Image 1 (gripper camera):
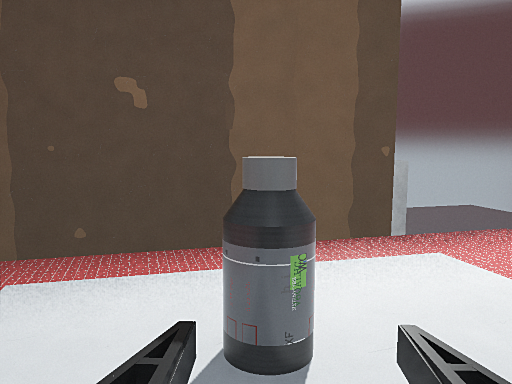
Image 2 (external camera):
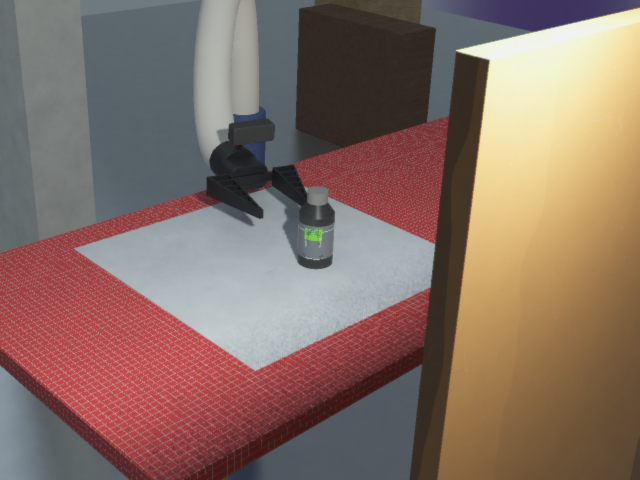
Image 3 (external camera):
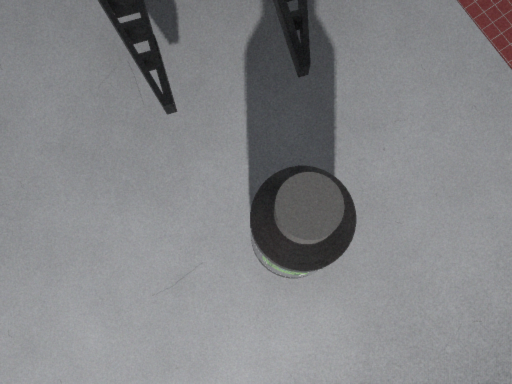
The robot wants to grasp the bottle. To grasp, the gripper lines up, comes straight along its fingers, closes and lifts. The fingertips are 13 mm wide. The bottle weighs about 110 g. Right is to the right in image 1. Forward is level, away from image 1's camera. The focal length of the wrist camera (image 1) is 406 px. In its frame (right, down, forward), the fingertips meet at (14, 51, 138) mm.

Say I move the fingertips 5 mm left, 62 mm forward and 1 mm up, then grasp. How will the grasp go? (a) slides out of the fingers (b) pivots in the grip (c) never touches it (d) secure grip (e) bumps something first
a

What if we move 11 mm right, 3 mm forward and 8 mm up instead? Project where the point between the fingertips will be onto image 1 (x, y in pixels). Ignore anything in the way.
(326, 315)

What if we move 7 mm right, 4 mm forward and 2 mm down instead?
(313, 342)
